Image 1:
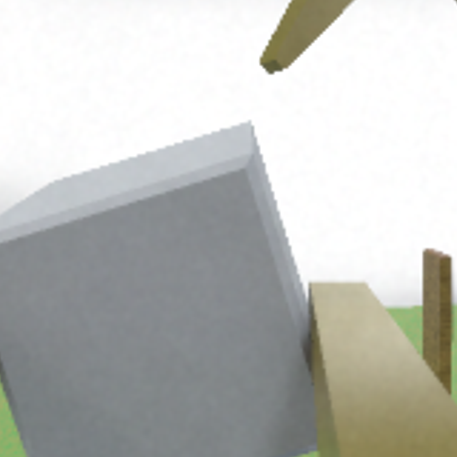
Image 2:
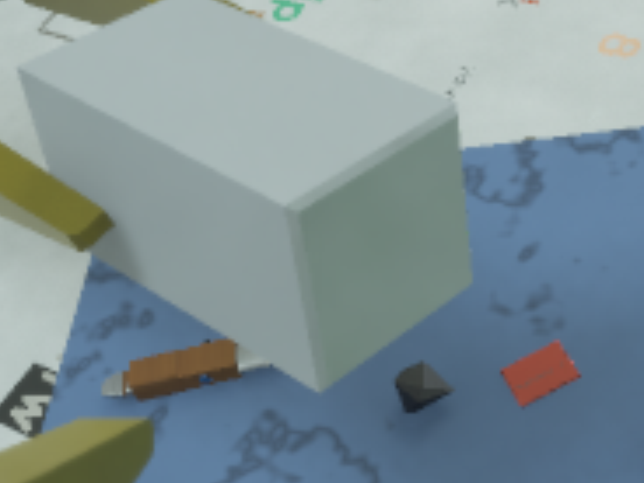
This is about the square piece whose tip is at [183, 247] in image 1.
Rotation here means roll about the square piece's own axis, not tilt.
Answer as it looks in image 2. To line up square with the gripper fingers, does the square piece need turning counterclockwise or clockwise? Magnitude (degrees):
counterclockwise, 17 degrees
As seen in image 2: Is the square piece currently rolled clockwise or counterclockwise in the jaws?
clockwise
